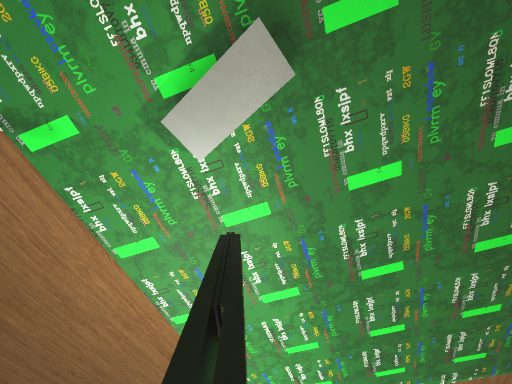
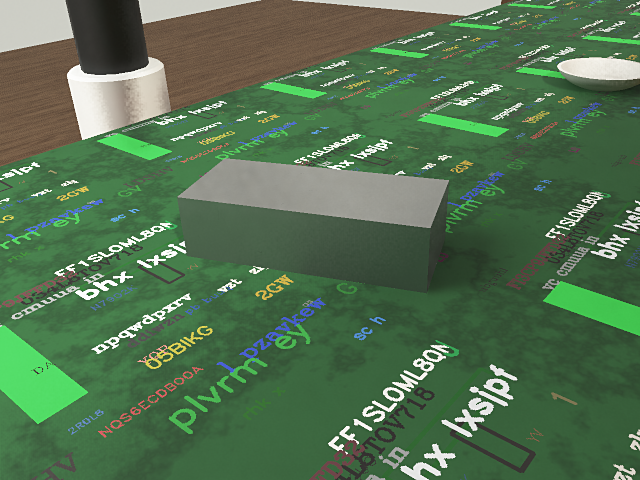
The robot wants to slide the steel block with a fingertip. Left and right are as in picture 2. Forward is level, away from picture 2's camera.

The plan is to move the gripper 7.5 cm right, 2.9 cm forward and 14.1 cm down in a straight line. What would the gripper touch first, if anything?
The steel block
